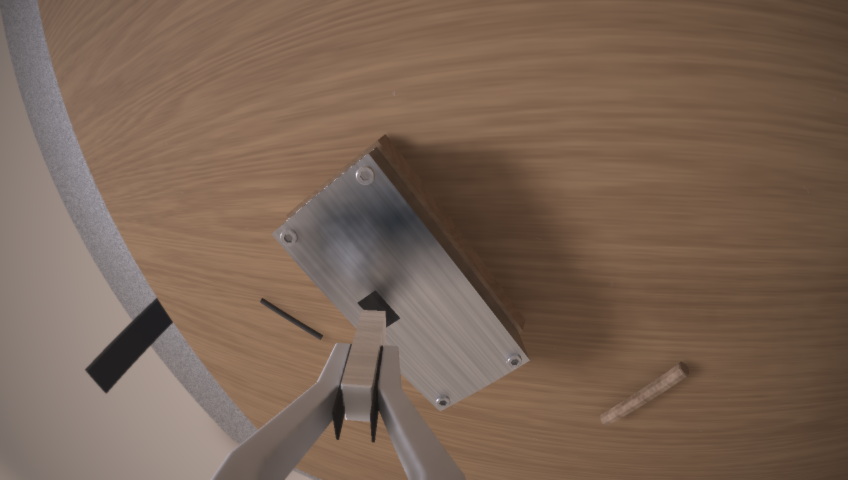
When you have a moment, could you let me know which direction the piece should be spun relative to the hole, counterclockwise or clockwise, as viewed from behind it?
Counterclockwise
